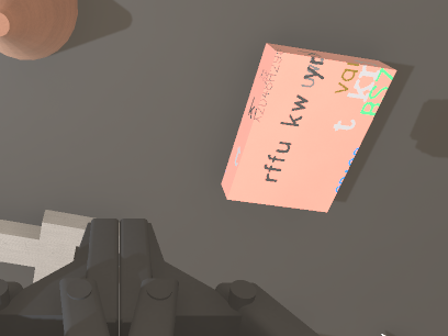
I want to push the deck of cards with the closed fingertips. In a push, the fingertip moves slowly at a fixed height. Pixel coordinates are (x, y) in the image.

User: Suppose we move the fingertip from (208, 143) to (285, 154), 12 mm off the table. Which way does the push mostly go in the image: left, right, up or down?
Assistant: right

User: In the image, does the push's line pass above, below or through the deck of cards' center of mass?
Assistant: Below it

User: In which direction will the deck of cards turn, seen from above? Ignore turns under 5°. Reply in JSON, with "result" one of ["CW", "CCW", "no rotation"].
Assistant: {"result": "CCW"}
